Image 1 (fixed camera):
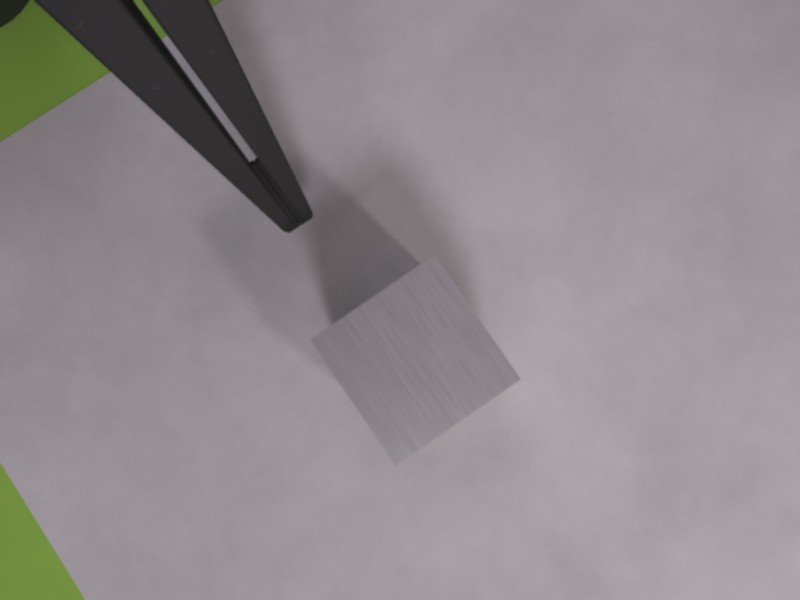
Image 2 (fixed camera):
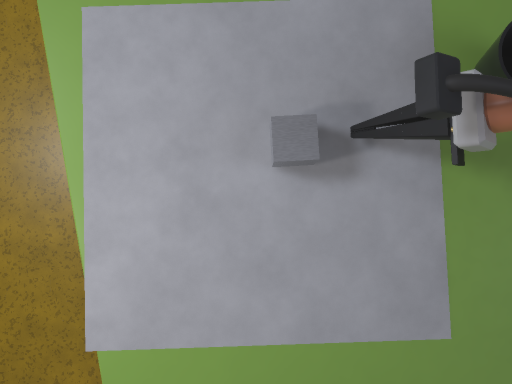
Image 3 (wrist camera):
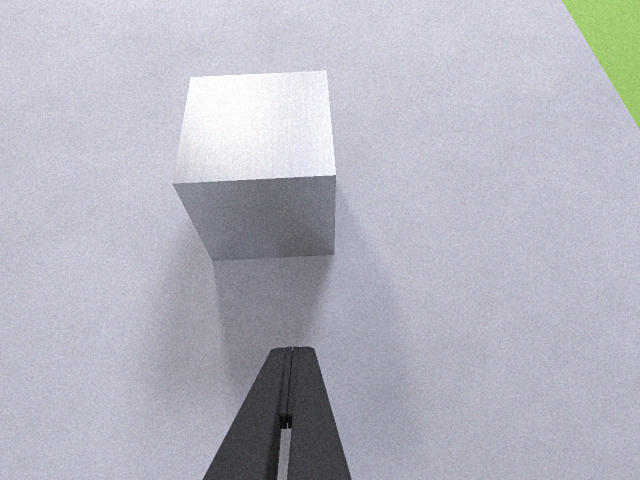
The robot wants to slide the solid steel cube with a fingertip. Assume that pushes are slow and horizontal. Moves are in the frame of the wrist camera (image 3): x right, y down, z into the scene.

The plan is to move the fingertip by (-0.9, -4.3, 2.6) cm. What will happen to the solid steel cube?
It slides along with almost no turn.

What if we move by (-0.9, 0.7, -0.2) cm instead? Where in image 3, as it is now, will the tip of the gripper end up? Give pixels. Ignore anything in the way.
(263, 375)

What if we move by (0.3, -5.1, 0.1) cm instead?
(301, 189)

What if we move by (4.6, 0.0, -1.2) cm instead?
(450, 363)

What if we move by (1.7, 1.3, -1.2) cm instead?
(350, 407)

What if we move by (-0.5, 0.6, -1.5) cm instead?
(270, 387)
